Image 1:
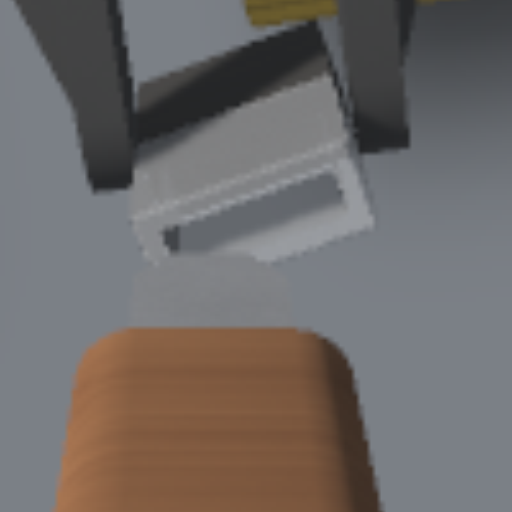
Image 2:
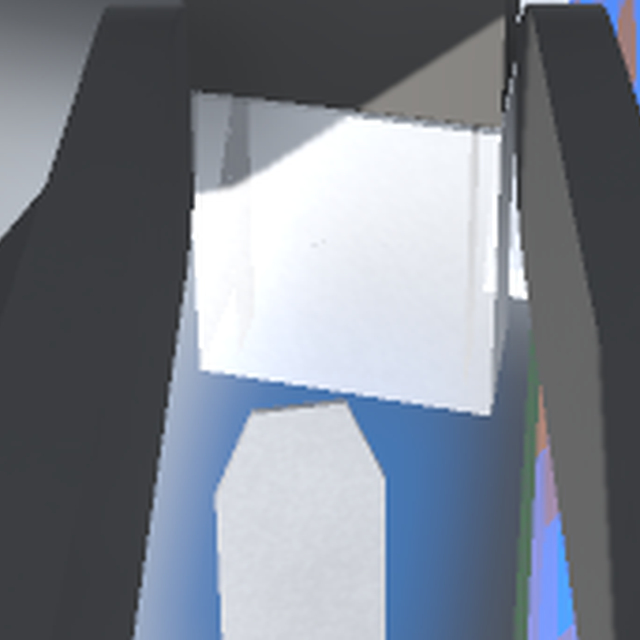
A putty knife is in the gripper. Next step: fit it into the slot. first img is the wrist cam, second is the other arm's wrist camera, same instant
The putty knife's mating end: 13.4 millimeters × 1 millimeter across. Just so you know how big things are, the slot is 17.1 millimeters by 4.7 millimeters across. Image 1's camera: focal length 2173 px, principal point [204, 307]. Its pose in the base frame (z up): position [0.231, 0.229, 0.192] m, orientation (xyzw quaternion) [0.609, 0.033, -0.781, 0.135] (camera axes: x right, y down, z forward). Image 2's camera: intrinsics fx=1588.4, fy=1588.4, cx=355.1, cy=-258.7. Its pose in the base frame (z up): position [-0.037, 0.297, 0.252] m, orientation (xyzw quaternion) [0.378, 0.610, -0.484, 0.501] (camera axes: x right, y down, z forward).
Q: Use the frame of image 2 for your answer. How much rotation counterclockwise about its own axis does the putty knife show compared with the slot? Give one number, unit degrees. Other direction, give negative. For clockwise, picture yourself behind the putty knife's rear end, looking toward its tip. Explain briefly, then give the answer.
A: Across its tip, its midline runs from [252, 411] to [345, 400]
Matched to the slot, that would run from [254, 399] to [344, 413]
So it's rolled about 21° clockwise
Answer: -21
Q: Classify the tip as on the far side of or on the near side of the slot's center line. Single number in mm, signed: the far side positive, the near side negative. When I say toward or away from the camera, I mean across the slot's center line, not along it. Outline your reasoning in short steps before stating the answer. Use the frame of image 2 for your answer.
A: Image 2: tip at [299, 406], slot at [356, 351]
Image 1: tip at [209, 256], slot at [255, 222]
Let g be the gap along the axis, d the offset away from image 2's camera, and s the offset to the right in image 2
s ≈ -4.4 mm
In image 2 it looks 3.9 mm out along the axis: 0.73 g - 0.68 d - 0.02 s = 3.9
In image 1 it looks 2.6 mm out along the axis: 0.31 g + 0.95 d - 0.02 s = 2.6
Solving: g = 5.9 mm, d = 0.7 mm
Answer: 0.7
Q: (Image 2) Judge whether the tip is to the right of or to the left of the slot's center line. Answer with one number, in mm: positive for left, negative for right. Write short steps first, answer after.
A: Tip at [299, 406], slot at [356, 351]
Gap along the axis ≈ 5.9 mm
Pushed straight in, it lands at [297, 345]
Its miss has a component of 58.5 px left
Scale that way ≈ 13.22 px/mm
Offset = 58.5 / 13.22 = 4.4 mm
Answer: 4.4
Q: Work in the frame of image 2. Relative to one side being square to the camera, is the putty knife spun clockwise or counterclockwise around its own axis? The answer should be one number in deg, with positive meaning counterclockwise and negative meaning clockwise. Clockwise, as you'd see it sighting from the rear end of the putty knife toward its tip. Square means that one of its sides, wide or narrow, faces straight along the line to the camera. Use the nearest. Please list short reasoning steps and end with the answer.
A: Across its tip, its midline runs from [252, 411] to [345, 400]
Square to the camera, that would run from [252, 408] to [345, 404]
So it's rolled about 6° clockwise
Answer: -6
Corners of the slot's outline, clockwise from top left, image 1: [160, 231], [332, 168], [349, 214], [178, 275]
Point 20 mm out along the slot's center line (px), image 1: [262, 296]
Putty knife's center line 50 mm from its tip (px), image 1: [215, 460]
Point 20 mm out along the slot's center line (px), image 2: [357, 547]
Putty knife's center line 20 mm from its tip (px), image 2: [303, 604]
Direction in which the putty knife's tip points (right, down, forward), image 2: [-0.01, -0.94, -0.33]
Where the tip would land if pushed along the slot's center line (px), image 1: [209, 235]
